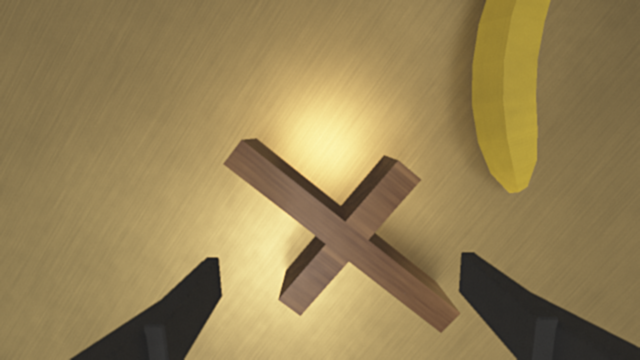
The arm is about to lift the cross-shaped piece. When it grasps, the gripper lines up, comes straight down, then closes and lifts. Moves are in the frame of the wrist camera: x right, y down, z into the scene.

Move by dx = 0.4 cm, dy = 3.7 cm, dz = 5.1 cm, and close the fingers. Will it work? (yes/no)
no
